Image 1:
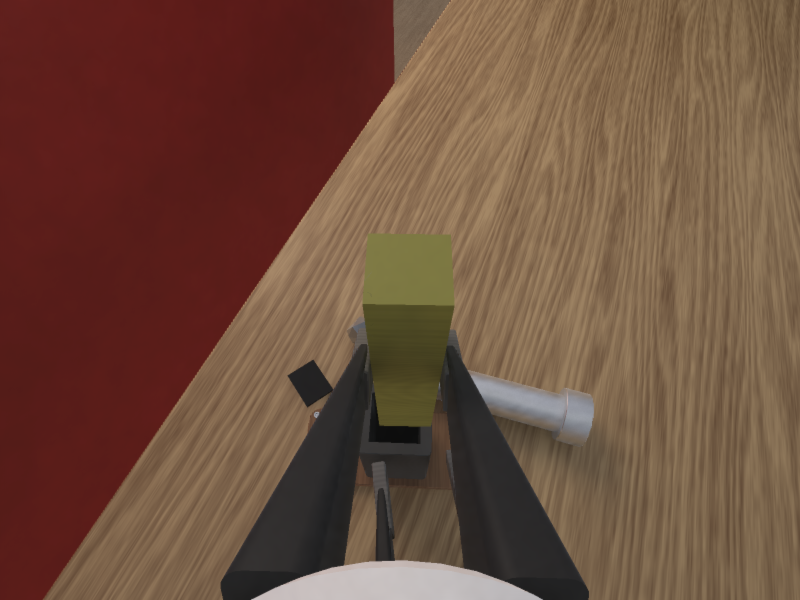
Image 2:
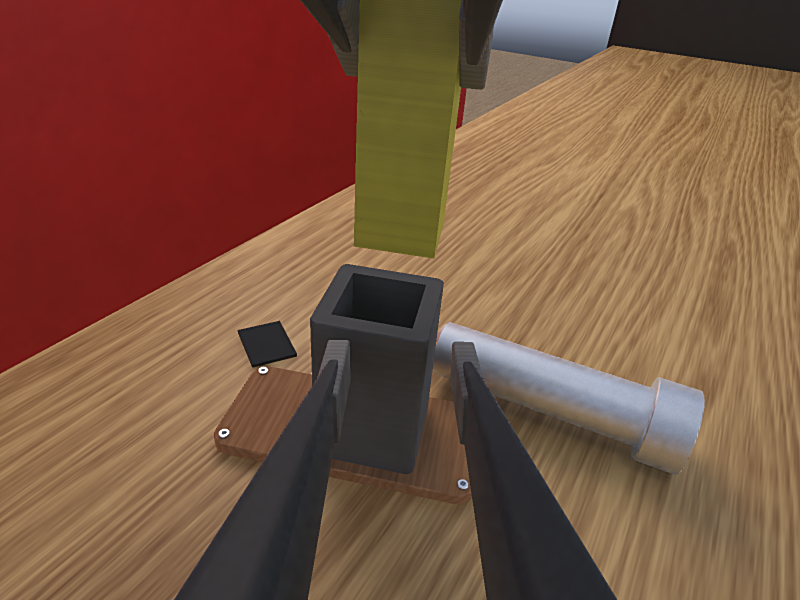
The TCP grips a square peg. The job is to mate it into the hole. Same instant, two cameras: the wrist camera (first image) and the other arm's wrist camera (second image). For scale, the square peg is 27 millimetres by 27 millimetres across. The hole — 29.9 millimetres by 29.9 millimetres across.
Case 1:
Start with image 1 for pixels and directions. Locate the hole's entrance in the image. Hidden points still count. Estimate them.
(395, 417)
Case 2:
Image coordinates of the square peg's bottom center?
(405, 401)
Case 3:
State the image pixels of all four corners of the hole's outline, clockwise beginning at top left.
(372, 392), (421, 394), (420, 443), (368, 441)
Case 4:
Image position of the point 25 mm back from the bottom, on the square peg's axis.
(405, 384)
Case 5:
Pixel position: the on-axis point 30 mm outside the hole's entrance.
(394, 399)
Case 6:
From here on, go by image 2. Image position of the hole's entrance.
(380, 298)
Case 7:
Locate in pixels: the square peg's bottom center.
(400, 234)
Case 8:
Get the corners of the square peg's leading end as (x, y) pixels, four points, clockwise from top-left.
(371, 212), (443, 223), (434, 258), (353, 246)
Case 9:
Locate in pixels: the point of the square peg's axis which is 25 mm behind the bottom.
(406, 164)
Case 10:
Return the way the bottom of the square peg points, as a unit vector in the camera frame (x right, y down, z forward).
[-0.06, 0.82, 0.57]
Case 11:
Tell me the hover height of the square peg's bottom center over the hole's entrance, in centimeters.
2.82
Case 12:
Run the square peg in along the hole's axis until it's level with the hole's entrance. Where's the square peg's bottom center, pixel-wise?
(396, 301)
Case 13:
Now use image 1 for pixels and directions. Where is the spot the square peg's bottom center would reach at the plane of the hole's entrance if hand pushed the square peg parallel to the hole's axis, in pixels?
(405, 417)
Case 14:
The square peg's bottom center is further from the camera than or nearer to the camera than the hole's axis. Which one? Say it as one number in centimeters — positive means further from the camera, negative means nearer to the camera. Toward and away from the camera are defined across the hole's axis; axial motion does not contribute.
-0.02
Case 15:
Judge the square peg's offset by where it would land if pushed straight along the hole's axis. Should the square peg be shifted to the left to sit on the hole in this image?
Yes
